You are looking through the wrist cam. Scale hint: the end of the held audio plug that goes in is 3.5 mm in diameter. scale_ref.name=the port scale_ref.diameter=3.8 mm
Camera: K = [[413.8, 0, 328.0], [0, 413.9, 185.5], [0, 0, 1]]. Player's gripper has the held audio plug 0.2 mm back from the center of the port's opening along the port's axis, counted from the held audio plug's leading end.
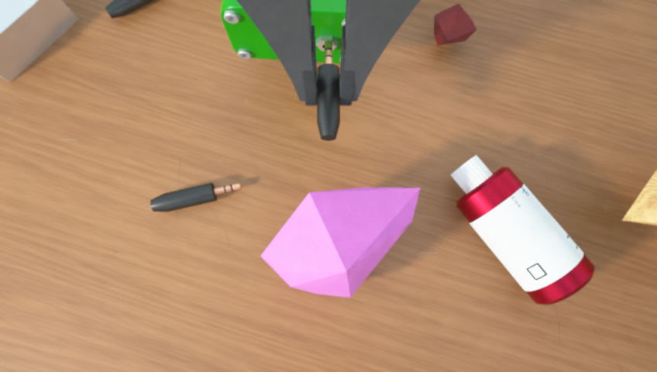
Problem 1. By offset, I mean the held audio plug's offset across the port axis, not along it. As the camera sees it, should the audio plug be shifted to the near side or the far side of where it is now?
the far side
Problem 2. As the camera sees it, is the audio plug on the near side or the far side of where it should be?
the near side
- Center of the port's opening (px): (326, 46)
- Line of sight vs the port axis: 58°
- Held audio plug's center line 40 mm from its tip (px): (328, 125)
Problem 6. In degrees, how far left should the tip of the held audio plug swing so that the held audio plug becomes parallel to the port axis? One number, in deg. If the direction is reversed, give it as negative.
-4
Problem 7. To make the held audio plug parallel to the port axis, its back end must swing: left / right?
Left
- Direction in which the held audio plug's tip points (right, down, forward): [0.00, -0.96, 0.27]
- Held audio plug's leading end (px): (328, 41)
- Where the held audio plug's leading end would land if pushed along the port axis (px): (328, 40)
